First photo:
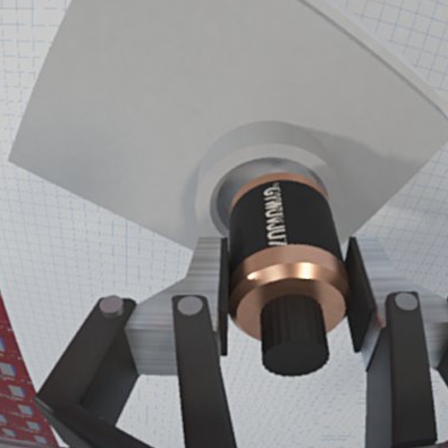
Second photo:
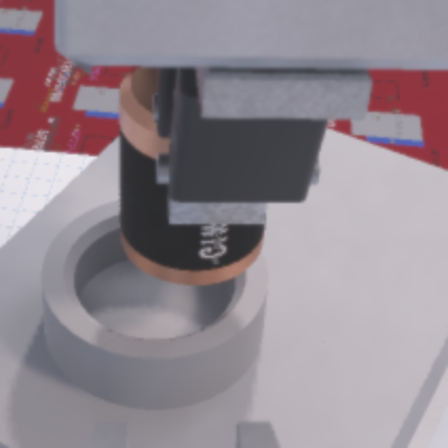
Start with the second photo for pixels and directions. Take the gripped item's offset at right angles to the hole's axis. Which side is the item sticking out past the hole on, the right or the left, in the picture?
right
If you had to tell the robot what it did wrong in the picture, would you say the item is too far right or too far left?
I'd say it's too far right.
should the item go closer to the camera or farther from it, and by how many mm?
farther from the camera, 1.4 mm
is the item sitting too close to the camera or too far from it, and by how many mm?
too close to the camera, 1.4 mm
